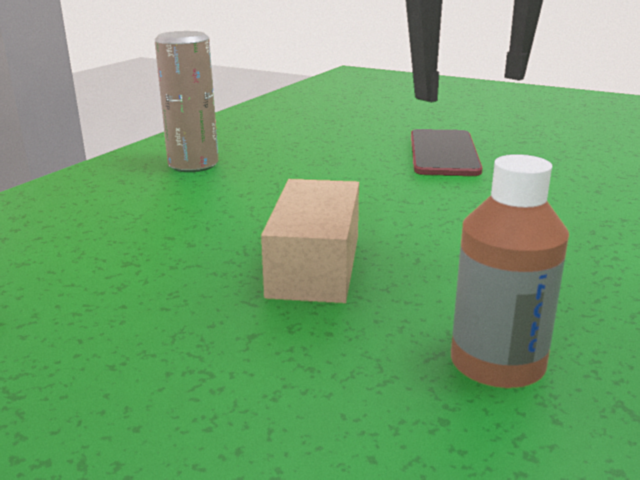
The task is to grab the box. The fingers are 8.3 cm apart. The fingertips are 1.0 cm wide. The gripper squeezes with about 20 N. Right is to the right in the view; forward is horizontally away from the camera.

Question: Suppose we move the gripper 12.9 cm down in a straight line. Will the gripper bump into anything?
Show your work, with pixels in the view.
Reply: Path of the gripper's tip: (472, 89) to (456, 266)
Height above the table: 13.4 cm to 0.6 cm
Nothing is in the way.
Answer: No.
